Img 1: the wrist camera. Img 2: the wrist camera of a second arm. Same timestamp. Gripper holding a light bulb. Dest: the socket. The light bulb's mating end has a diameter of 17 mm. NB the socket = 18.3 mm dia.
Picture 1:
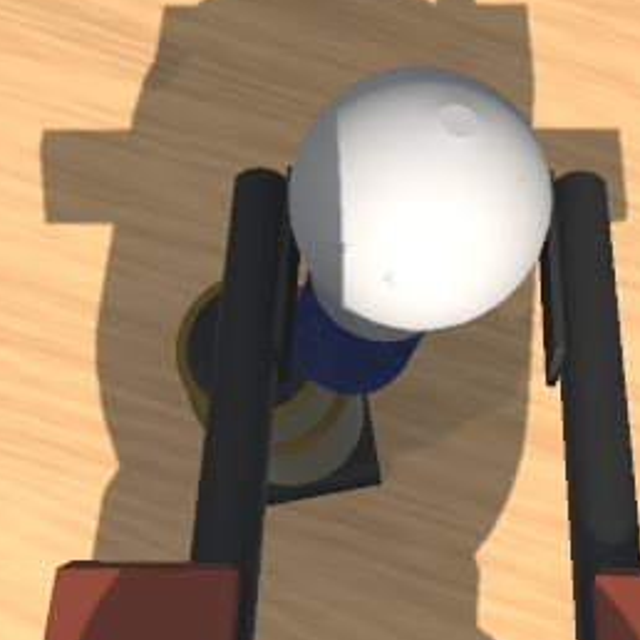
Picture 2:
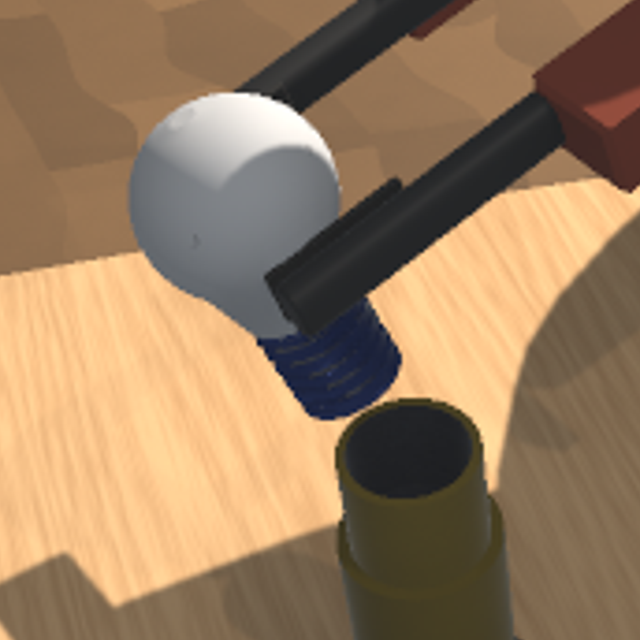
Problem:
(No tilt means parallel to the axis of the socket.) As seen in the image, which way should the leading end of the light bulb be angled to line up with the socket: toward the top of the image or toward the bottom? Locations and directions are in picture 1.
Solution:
top
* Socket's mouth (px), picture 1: [252, 346]
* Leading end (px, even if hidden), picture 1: [348, 339]
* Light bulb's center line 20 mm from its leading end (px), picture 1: [385, 266]
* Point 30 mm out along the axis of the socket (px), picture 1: [215, 284]
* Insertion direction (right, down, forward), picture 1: [0.01, 0.36, 0.93]
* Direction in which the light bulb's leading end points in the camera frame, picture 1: [-0.27, 0.54, 0.80]
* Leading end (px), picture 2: [352, 381]
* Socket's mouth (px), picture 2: [408, 451]
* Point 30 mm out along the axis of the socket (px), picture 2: [385, 294]
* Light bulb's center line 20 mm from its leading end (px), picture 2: [287, 280]
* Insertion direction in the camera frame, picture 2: [0.15, 0.67, 0.73]
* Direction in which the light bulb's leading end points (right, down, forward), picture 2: [0.48, 0.67, 0.57]
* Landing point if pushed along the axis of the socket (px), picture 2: [355, 399]
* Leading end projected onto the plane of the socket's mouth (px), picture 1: [350, 346]
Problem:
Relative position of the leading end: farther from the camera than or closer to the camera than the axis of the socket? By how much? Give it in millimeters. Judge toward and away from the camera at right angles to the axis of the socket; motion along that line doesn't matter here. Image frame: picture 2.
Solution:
11.8 mm farther
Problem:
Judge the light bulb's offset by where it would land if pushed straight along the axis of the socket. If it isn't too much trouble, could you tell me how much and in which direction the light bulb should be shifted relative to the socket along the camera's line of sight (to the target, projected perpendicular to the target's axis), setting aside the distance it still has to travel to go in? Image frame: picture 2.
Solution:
11.8 mm toward the camera
